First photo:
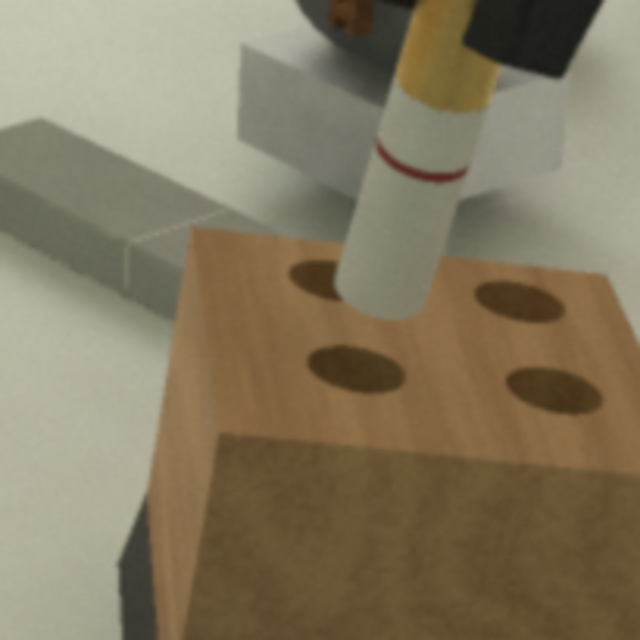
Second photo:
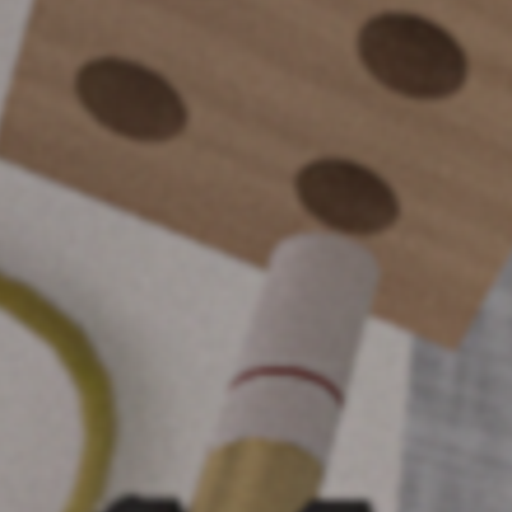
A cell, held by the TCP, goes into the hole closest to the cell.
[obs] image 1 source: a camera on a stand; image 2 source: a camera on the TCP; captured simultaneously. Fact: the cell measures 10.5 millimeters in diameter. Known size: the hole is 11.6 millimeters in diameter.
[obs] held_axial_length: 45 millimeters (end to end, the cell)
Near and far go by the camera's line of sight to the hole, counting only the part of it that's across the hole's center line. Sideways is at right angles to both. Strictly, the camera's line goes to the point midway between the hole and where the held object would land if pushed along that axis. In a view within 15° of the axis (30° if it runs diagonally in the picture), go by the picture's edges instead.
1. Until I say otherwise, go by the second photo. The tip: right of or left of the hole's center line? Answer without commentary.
Right

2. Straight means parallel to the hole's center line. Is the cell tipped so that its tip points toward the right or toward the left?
Its tip points toward the left.
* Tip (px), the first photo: x=379, y=293
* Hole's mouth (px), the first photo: x=356, y=369
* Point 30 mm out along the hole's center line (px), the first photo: x=404, y=126
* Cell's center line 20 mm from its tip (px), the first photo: x=424, y=147
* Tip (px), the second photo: x=326, y=265
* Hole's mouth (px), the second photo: x=347, y=197
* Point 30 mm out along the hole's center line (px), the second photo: x=218, y=387
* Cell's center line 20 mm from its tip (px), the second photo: x=284, y=407
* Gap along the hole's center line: 10.7 mm
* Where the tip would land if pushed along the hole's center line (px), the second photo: x=367, y=203
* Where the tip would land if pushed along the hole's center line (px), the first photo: x=362, y=378
